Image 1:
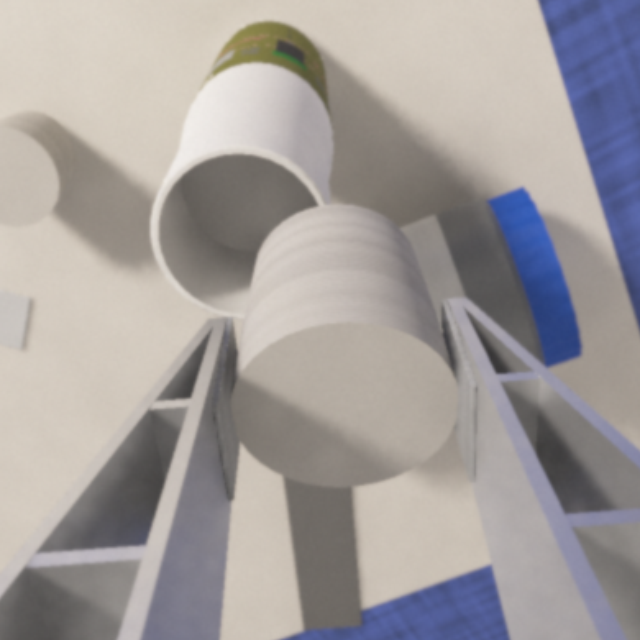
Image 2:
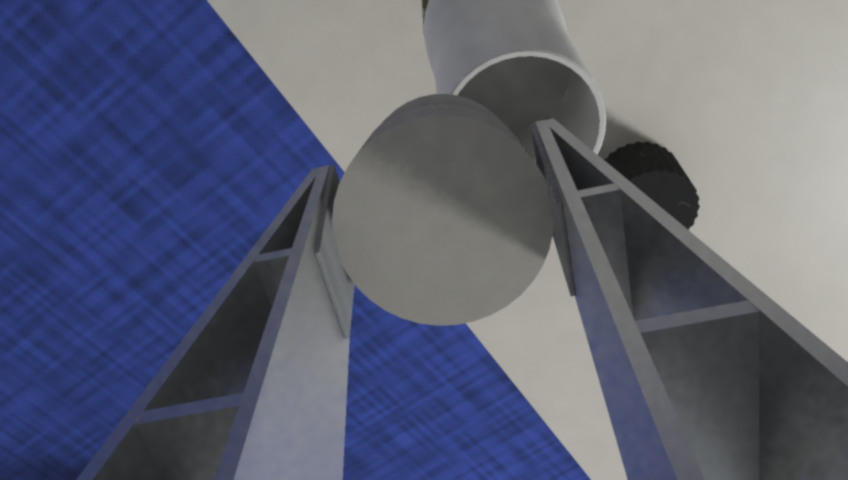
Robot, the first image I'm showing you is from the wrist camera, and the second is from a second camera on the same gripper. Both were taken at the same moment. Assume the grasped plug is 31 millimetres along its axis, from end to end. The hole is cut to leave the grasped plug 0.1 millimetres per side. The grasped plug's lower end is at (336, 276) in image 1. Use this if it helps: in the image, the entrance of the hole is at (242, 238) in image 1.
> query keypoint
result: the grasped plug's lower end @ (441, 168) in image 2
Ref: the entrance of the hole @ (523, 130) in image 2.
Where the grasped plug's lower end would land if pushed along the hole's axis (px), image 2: (439, 135)
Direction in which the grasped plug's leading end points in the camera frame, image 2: [0.02, -0.34, 0.94]
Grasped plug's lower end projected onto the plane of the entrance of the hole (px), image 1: (333, 244)
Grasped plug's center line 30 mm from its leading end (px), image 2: (442, 222)
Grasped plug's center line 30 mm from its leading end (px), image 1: (344, 405)
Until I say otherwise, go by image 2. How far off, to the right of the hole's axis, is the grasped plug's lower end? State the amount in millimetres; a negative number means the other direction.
-15.9
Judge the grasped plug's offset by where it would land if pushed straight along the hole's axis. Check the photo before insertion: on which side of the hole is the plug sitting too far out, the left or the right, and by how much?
The left, 15.9 mm
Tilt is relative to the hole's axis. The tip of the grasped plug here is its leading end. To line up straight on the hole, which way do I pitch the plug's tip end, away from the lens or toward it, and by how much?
Toward the lens, 12°
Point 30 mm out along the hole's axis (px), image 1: (229, 311)
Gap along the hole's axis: 14.3 mm
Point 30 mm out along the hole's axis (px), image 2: (546, 207)
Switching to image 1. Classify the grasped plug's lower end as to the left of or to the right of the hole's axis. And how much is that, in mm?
Right, 16.1 mm
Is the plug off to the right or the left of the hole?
It's off to the right.
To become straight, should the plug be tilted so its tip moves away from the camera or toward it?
It should be tilted so its tip moves away from the camera.
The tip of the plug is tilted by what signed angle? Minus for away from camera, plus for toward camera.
+12°
